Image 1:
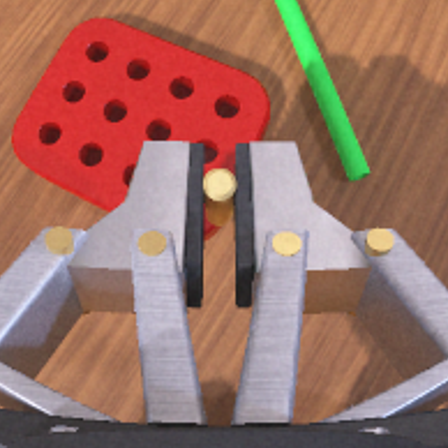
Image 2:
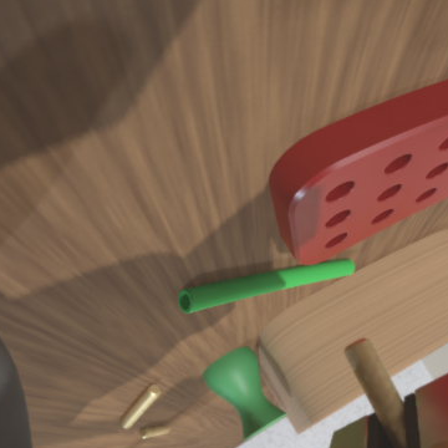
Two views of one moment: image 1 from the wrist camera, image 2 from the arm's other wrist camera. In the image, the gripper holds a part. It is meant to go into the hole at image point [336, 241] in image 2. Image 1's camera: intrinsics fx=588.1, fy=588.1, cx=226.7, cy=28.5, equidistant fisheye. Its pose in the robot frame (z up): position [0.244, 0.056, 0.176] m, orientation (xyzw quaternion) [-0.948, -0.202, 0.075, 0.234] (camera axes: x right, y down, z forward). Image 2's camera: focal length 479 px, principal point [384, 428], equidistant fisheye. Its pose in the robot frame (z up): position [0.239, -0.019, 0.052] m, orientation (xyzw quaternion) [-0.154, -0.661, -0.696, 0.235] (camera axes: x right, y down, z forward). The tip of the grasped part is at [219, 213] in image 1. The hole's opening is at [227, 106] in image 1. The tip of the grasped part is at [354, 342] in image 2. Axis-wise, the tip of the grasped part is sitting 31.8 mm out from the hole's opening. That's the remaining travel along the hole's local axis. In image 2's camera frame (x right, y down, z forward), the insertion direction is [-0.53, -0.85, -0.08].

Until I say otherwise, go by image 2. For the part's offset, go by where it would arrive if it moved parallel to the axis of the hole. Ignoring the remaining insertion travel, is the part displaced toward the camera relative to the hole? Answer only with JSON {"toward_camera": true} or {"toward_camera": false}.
{"toward_camera": true}
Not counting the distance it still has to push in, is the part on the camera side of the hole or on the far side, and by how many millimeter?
On the camera side, 37.6 mm.
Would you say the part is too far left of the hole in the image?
Yes
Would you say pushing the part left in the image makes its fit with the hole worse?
Yes
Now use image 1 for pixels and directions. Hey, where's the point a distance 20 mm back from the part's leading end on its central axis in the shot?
[219, 197]
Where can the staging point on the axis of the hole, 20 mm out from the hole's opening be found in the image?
[223, 79]
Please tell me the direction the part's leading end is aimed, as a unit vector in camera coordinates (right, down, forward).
[-0.01, 0.46, 0.89]
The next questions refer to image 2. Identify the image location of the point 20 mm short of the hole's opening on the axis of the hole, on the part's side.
[373, 298]
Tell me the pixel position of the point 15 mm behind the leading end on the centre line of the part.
[390, 409]
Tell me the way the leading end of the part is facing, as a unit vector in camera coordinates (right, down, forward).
[-0.47, -0.88, -0.08]
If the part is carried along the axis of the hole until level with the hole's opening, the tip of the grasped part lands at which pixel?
[275, 217]
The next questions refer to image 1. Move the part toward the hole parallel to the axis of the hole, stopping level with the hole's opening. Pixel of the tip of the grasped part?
[226, 234]
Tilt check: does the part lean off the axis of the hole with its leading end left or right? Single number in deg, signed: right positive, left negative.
-3
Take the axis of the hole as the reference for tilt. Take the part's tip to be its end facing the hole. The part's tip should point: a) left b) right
b
